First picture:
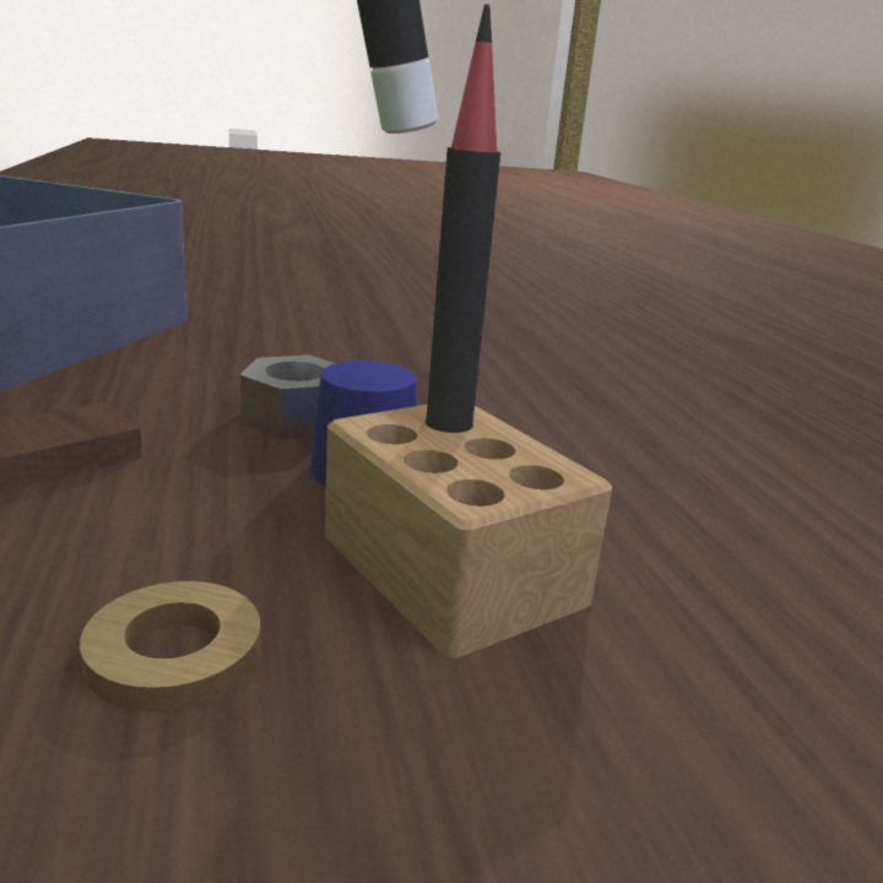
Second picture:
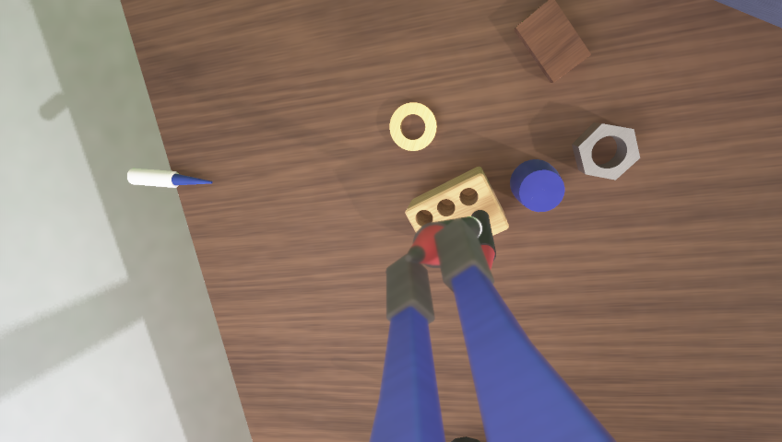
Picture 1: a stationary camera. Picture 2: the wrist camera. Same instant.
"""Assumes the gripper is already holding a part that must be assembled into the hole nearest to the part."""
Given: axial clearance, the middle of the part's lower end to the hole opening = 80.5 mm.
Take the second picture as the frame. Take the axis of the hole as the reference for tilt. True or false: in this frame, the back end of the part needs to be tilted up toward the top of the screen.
False

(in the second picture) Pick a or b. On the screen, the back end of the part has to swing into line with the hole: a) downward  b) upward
a
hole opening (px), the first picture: (392, 434)
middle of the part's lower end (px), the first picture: (410, 127)
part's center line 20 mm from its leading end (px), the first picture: (394, 35)
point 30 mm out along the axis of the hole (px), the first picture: (398, 330)
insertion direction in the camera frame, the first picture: [-0.08, 0.91, 0.40]
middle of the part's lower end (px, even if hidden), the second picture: (469, 228)
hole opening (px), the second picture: (468, 196)
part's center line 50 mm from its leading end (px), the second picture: (459, 233)
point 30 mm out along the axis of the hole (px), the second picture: (469, 206)
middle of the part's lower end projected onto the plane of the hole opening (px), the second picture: (468, 196)
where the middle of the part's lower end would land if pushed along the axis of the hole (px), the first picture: (392, 433)
